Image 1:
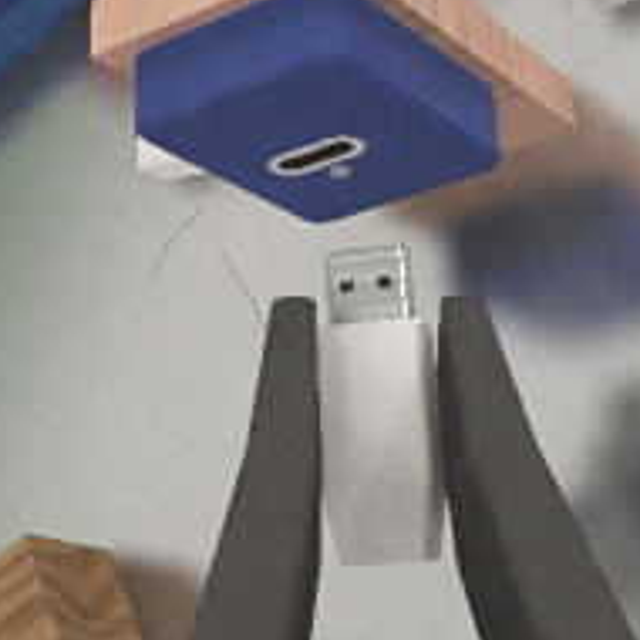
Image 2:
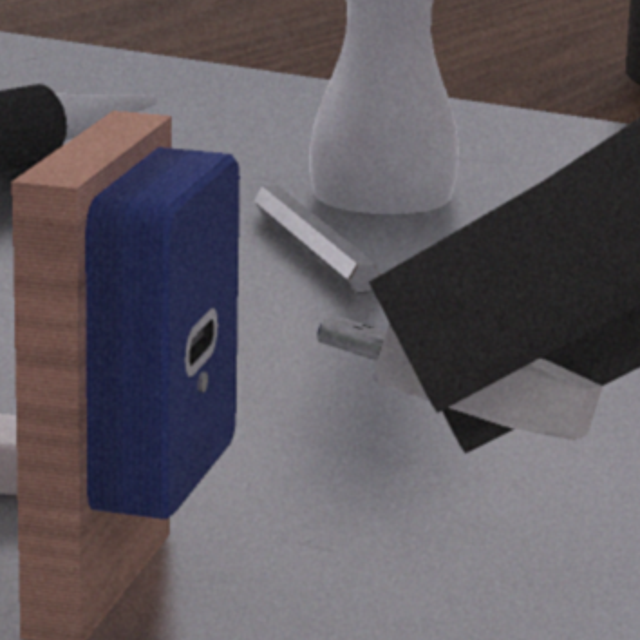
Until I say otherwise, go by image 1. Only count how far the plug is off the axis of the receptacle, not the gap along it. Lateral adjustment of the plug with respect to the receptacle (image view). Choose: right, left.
Left
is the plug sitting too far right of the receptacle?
yes
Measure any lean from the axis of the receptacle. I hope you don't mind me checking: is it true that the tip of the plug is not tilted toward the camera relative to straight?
No
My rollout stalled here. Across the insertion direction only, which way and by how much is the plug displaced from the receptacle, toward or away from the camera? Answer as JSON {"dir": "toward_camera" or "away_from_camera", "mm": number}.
{"dir": "toward_camera", "mm": 4}
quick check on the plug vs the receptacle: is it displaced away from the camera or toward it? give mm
toward the camera, 4 mm
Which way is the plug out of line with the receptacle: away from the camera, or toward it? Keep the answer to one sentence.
It is out of line toward the camera.
